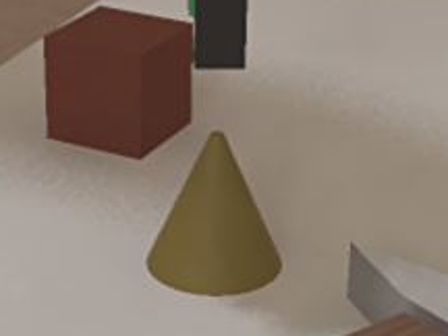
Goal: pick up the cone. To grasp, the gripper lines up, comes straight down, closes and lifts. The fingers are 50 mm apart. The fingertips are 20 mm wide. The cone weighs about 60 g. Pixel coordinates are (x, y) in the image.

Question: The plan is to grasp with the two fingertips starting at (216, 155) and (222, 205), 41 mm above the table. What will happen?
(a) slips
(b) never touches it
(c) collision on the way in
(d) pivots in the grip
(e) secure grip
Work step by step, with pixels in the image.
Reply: Way in: clear.
The fingers overlap it by 21 mm from their tips.
Width at the pads: 23 mm
Once gripped, the pads press on it about 25° from head-on.
Weight: about 60 g
Center of mass: (214, 227), 1 mm horizontally from the middle of where it's gripped
The pads can hold that.
Answer: e
